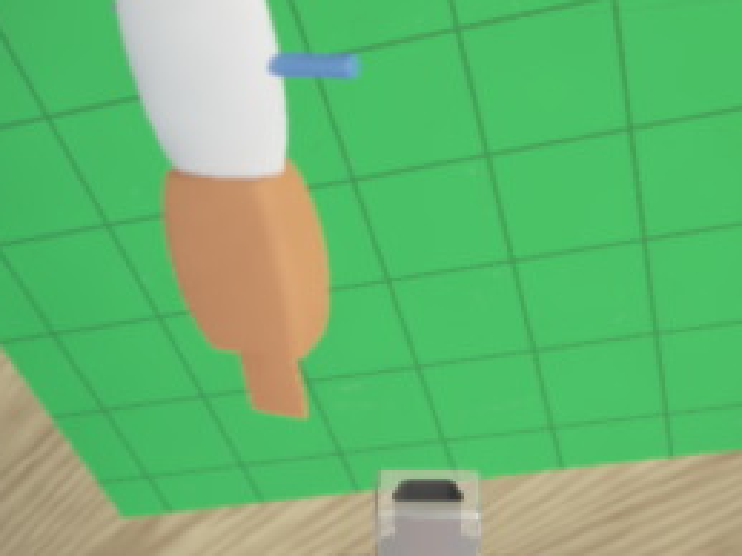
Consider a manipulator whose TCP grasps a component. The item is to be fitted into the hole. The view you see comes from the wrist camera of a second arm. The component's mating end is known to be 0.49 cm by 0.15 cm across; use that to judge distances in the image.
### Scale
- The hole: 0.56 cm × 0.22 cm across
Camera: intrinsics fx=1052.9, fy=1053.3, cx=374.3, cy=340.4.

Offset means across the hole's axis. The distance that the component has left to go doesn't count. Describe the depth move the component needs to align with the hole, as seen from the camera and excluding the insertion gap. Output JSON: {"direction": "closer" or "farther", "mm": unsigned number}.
{"direction": "closer", "mm": 3}

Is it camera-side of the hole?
No.

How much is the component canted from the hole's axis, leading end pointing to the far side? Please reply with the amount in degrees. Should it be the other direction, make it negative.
-7.2

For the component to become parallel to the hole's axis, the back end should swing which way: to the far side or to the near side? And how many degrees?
Near side, 7.2 degrees

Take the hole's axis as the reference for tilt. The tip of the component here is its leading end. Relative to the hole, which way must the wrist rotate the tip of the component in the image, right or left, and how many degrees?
Left, 5.5 degrees

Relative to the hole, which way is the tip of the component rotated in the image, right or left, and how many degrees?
Right, 5.5 degrees

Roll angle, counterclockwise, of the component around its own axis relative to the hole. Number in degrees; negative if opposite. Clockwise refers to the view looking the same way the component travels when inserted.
-23.1

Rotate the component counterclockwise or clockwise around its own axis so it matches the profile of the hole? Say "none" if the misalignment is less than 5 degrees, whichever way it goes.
Counterclockwise
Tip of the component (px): (283, 408)
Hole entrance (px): (427, 490)
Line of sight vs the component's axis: 54.6 degrees
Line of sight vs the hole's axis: 41.9 degrees
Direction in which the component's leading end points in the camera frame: [0.14, 0.83, 0.54]
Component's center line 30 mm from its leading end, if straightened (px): (238, 48)
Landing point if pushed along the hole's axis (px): (291, 473)
